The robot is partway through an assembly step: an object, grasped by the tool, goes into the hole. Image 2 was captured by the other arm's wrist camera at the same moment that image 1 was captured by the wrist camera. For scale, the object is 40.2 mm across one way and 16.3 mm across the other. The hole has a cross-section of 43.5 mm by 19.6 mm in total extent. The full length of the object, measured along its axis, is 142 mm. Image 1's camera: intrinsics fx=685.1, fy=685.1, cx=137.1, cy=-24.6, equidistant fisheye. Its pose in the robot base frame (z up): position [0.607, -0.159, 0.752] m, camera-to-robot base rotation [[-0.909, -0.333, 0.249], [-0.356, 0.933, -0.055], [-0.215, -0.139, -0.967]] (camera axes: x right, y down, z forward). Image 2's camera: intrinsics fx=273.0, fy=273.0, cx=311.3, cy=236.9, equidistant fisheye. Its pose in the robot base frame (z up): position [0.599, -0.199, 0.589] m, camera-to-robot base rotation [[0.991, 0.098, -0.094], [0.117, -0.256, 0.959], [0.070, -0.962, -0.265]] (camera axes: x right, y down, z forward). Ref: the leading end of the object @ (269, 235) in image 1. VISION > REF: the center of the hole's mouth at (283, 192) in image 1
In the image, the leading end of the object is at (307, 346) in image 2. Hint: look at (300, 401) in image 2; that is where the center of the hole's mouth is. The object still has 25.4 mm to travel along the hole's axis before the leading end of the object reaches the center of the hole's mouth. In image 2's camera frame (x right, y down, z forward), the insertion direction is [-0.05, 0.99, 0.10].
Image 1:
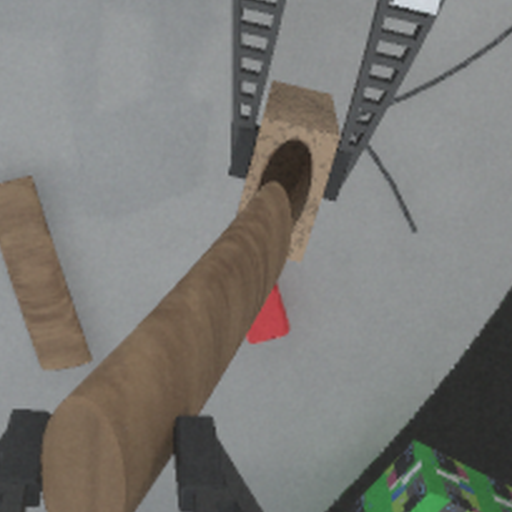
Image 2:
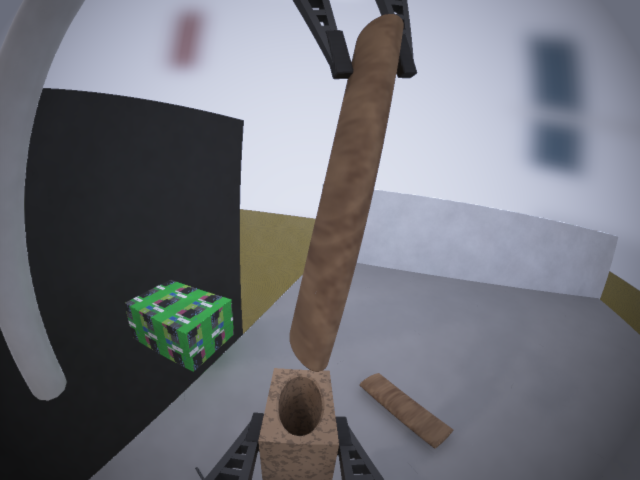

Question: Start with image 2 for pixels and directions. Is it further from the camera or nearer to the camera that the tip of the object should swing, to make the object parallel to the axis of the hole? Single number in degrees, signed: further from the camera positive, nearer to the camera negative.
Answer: -1
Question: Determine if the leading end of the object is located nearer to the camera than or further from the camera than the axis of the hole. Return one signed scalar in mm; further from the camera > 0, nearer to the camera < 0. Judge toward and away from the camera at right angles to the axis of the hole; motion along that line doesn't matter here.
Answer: +7.7
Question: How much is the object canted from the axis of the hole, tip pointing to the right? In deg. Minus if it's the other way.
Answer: -10
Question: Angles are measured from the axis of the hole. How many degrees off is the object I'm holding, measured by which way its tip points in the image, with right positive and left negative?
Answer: -10°
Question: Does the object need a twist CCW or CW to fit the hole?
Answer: It needs a 10° twist CW.
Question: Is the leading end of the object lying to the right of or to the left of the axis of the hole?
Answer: Right
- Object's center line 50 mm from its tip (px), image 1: (230, 291)
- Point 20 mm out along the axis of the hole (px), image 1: (281, 211)
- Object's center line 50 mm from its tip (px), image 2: (335, 235)
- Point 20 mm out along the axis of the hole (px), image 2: (302, 365)
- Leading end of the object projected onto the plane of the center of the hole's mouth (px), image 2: (305, 391)
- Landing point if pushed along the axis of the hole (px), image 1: (272, 209)
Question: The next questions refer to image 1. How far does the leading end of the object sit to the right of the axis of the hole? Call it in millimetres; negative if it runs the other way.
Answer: -3.2
